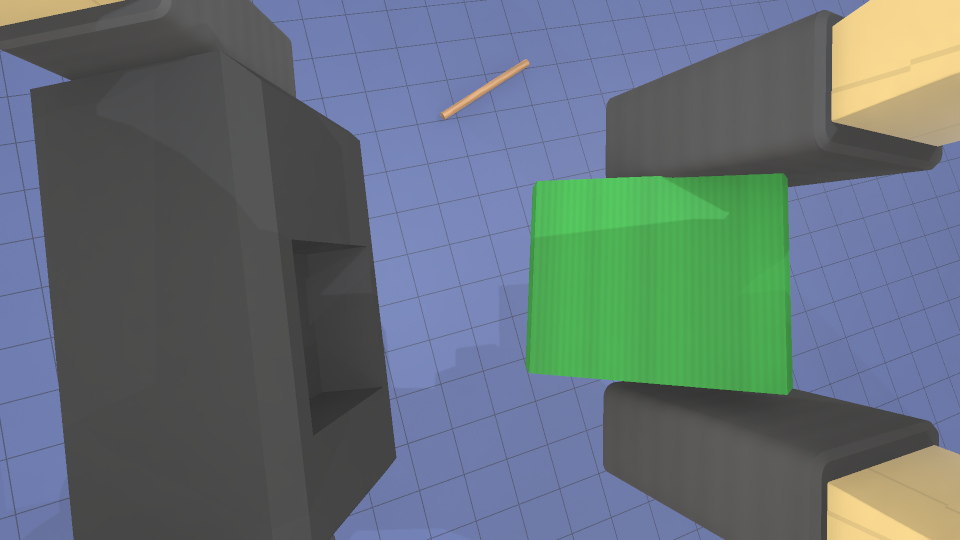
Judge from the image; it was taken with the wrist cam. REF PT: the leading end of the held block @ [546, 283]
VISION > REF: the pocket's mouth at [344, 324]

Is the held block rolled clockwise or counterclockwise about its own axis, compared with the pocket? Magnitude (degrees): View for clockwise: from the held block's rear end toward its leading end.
clockwise, 8°
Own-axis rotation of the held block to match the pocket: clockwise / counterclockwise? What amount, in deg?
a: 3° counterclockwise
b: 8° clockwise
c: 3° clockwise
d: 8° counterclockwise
d
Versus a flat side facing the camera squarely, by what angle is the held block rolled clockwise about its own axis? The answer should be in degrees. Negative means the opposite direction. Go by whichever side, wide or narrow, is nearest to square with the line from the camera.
5
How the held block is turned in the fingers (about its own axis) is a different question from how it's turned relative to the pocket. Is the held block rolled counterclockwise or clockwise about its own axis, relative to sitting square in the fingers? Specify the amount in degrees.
clockwise, 8°
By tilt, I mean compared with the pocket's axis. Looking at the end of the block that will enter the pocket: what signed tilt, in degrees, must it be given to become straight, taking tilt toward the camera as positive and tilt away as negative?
9°
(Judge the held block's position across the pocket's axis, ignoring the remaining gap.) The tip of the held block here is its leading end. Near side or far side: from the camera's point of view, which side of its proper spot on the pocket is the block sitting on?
Far side
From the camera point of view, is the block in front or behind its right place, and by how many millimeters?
Behind, 1.6 mm
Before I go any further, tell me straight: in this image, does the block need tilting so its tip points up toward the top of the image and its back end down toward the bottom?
No
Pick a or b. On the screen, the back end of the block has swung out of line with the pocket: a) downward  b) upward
a
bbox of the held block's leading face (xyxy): [525, 188, 561, 366]
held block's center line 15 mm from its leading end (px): [680, 286]
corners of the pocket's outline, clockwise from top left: [291, 239], [367, 246], [383, 386], [313, 435]
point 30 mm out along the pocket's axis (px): [589, 297]
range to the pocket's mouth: 6.4 cm
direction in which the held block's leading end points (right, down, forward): [-0.95, -0.01, 0.32]
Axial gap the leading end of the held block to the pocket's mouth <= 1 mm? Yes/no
no
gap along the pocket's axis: 25.3 mm
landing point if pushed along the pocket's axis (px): [348, 306]
